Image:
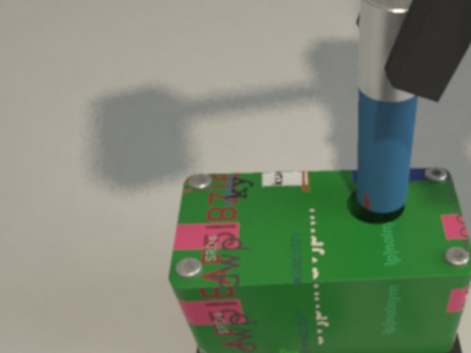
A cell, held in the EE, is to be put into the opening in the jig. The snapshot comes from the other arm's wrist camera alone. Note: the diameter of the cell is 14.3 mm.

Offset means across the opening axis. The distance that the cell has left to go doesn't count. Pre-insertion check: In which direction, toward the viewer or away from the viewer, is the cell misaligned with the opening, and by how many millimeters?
Away from the viewer, 1.3 mm
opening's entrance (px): (375, 204)
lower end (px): (381, 196)
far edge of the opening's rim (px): (377, 185)
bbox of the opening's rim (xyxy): [346, 185, 404, 224]
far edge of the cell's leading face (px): (382, 181)
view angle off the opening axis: 51 degrees
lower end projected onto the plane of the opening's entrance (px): (381, 201)
